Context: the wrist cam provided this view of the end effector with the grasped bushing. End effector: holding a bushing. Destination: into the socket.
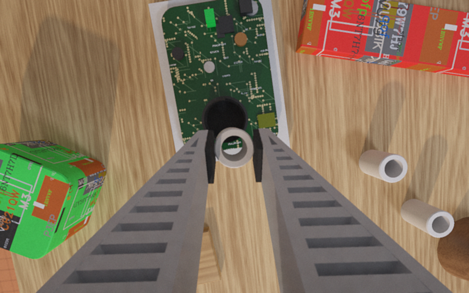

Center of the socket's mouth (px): [224, 119]
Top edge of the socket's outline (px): [224, 98]
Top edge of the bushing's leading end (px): [231, 127]
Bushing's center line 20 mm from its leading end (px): [234, 148]
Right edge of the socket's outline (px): [245, 119]
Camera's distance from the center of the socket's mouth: 11.6 cm
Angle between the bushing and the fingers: 25°
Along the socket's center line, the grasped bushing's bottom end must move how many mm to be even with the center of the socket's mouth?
Can't tell exactly when looking along the axis: probably 0 to 11 mm. A side view would help.
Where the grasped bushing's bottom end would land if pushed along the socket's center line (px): [231, 143]
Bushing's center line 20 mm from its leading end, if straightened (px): [232, 148]
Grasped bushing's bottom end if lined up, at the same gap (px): [224, 119]
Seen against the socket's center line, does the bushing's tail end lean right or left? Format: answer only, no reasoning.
Right
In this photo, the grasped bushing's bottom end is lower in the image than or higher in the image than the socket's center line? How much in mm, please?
Lower, 12.3 mm
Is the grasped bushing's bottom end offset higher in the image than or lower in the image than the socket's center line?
Lower
